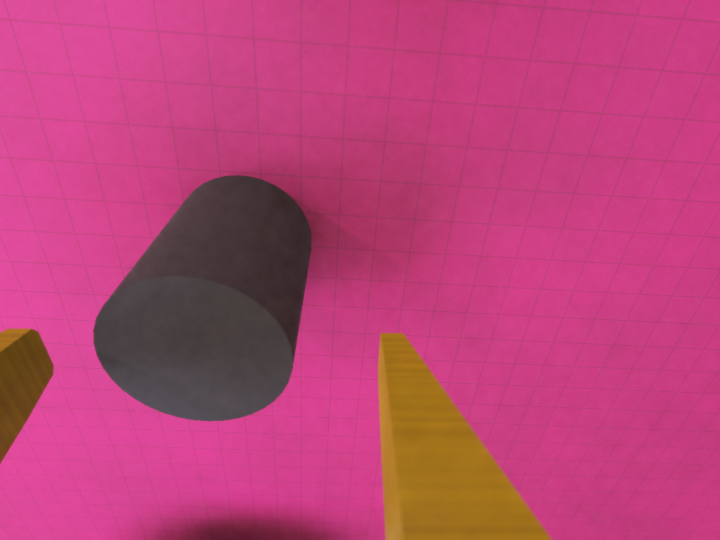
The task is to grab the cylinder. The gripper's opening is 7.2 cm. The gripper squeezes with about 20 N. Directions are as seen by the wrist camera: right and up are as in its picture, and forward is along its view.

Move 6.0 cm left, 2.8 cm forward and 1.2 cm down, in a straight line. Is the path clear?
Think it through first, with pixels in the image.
Path of the gripper's tip: [214, 350] to [32, 375]
Height above the table: 5.5 cm to 3.7 cm
After 2.2 cm, a finger hits the cylinder at [294, 344].
Answer: No.

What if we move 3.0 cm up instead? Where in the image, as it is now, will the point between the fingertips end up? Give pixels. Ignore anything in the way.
[214, 213]

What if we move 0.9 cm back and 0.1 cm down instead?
[199, 361]

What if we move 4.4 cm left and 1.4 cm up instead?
[12, 288]

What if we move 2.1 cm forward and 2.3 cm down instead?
[240, 423]

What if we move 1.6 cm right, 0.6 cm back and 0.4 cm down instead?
[283, 374]

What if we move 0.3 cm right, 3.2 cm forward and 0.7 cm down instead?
[260, 354]

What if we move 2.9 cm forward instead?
[247, 332]

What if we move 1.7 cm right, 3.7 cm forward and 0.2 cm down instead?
[309, 336]
